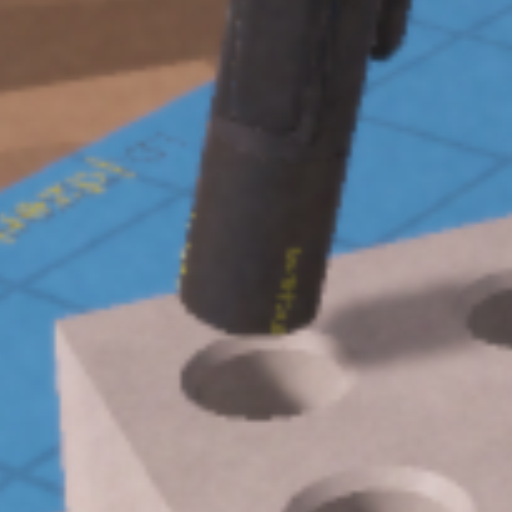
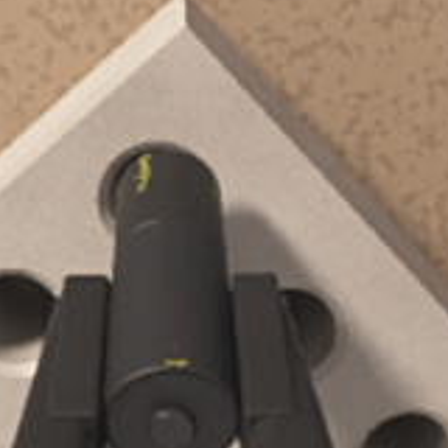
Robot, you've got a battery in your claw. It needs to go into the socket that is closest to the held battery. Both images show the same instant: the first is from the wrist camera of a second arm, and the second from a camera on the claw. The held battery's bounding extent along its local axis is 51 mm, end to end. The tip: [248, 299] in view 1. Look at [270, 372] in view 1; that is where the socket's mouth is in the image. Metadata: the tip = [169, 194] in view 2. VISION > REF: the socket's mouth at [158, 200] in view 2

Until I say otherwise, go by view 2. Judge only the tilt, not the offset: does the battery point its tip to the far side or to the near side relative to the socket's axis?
near side

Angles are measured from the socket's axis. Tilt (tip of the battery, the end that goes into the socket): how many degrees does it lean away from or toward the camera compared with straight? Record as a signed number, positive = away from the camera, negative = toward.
-13°

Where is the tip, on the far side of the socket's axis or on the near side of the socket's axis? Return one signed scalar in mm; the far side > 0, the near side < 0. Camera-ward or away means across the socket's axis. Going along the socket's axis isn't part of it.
-3

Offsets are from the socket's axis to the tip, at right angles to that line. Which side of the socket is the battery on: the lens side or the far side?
the lens side

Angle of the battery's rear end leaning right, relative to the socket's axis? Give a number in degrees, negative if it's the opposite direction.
1
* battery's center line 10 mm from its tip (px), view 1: [264, 212]
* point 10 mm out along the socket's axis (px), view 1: [266, 281]
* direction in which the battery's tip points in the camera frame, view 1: [-0.22, 0.92, 0.31]
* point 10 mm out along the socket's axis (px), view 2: [157, 220]
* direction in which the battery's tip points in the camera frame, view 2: [0.01, -0.32, 0.95]
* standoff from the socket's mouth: 7 mm
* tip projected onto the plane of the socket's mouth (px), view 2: [169, 182]
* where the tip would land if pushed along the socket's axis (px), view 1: [250, 361]
